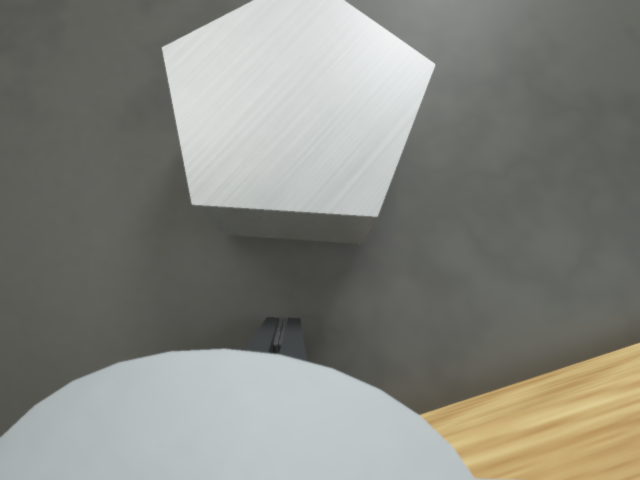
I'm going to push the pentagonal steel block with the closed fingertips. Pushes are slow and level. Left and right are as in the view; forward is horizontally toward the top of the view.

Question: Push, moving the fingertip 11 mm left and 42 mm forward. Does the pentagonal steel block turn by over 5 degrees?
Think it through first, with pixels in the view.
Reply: The push goes from (283, 331) to (253, 198).
In the view, it goes mostly up.
The center of mass is at (298, 128). Projected to the push's height, it's at (299, 143).
The push's line passes left of the center of mass.
Pushing up, left of the center of mass, turns it clockwise.
Answer: Yes.
